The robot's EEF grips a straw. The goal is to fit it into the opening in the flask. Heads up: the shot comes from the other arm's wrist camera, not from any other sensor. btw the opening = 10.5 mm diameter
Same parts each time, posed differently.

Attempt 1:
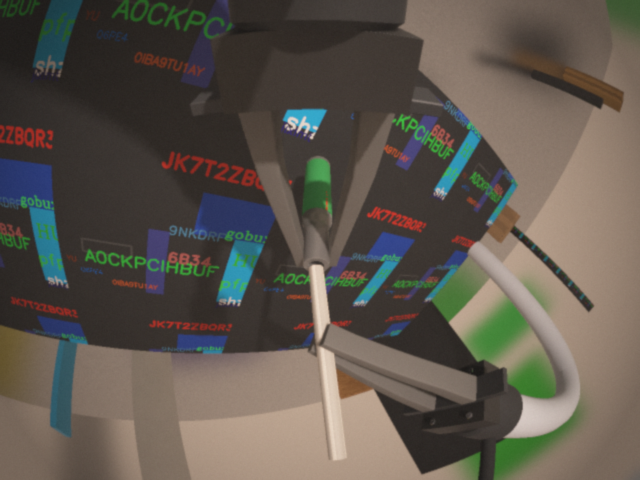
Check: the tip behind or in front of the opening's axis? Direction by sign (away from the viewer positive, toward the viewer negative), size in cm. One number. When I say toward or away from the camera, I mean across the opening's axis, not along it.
-0.06

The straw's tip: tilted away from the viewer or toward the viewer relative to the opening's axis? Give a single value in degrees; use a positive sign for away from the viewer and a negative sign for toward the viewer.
-3.1
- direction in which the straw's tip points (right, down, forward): [-0.10, -0.80, 0.59]

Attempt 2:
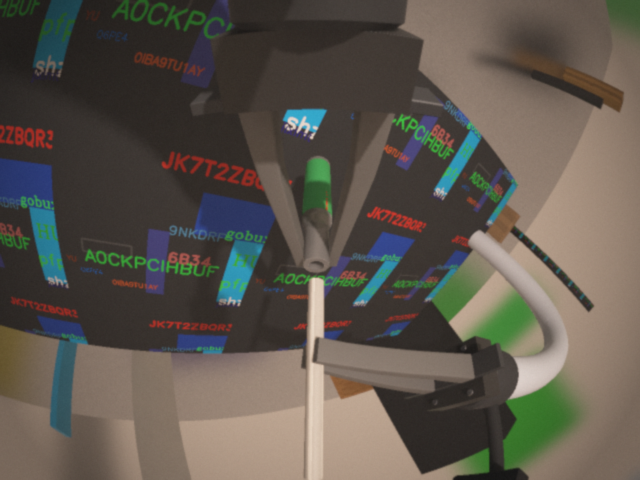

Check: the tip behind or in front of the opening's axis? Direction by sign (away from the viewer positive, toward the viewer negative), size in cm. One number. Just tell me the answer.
0.01

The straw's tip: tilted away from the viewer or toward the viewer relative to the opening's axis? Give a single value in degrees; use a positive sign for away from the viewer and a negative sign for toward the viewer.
-0.4
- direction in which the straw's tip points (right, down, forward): [0.01, -0.77, 0.63]

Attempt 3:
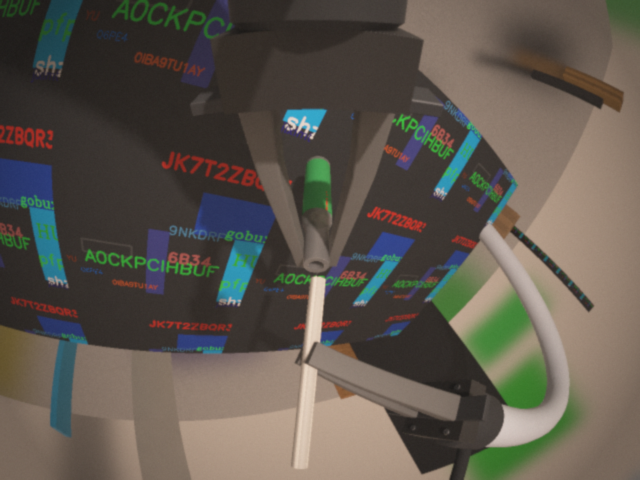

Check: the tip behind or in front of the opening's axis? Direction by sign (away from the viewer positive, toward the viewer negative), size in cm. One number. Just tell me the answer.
-0.09

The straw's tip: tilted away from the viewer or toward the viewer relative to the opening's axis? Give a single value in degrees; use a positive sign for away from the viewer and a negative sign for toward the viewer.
-9.8
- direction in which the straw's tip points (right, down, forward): [0.09, -0.86, 0.50]

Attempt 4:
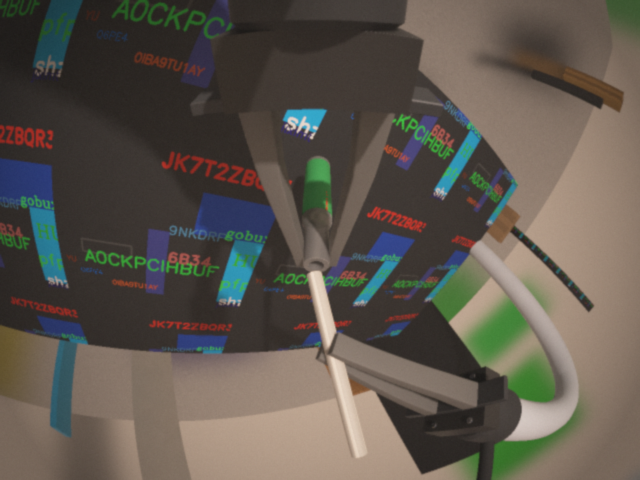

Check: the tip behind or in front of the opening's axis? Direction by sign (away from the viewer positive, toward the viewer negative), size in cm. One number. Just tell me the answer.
-0.07

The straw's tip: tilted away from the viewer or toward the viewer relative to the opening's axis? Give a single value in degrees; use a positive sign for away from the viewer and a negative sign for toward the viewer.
-9.8
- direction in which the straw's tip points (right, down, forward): [-0.22, -0.85, 0.48]
